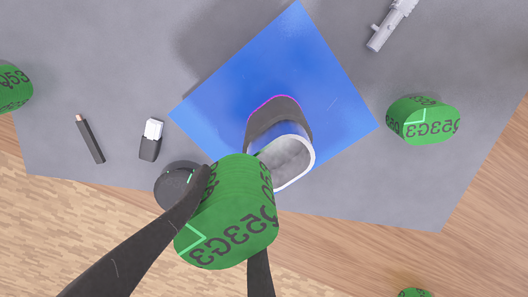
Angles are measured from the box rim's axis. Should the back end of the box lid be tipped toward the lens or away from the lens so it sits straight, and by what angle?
Toward the lens, 4.0°
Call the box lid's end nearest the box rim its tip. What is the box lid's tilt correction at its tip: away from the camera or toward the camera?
The tip needs 4.0° away from the camera.
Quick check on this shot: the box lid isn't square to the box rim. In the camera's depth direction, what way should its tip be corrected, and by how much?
Away from the camera, 4.0°
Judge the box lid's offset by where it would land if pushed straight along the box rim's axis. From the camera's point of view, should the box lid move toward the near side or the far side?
Toward the near side.
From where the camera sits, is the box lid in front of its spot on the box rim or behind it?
behind
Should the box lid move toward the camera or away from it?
toward
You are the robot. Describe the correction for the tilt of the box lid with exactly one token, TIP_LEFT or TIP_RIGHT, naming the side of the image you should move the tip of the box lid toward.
TIP_RIGHT
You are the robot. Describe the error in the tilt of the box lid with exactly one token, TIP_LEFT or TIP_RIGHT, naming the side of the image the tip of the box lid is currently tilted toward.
TIP_LEFT
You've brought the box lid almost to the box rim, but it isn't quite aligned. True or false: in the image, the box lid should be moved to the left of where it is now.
False
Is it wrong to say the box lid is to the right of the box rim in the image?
Yes
